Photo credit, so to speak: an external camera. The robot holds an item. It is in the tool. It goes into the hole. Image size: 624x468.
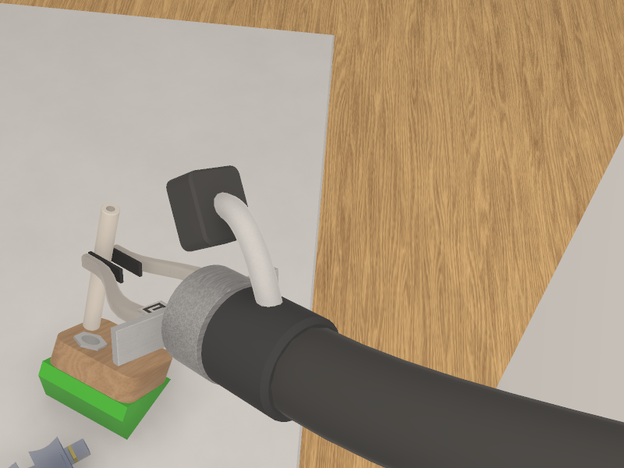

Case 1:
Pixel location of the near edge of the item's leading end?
x=89, y=330
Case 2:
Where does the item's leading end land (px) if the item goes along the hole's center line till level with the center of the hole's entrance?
x=87, y=338
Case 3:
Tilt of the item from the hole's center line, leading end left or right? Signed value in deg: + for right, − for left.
+5.4
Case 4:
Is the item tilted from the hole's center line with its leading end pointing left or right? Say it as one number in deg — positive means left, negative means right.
-5.4
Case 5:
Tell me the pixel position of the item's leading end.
x=91, y=324
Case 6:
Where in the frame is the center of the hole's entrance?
x=90, y=340
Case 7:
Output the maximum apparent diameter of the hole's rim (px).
19
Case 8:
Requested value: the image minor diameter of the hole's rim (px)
8
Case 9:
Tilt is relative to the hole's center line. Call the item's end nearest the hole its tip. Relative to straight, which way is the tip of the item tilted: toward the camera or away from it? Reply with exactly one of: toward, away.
away
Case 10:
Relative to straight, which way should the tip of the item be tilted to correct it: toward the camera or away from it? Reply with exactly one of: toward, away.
toward
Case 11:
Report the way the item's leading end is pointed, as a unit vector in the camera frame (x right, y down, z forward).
[-0.27, 0.77, 0.58]
